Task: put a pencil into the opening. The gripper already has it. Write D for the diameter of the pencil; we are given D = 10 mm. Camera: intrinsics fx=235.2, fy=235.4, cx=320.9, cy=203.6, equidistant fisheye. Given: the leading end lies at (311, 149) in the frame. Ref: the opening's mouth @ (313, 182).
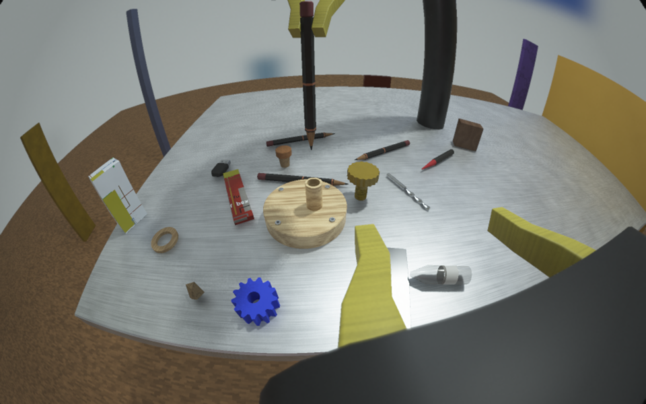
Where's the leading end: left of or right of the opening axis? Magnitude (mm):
1 mm left

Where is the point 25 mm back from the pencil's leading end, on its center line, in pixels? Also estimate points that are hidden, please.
(310, 124)

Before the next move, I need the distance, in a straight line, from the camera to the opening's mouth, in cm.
23.8 cm

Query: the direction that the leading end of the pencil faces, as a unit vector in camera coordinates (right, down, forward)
[0.01, 0.74, 0.67]

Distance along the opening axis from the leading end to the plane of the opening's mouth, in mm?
38 mm

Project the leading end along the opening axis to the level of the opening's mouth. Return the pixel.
(312, 182)

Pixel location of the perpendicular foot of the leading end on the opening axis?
(312, 149)

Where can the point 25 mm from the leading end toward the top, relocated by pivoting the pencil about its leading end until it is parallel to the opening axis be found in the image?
(310, 124)
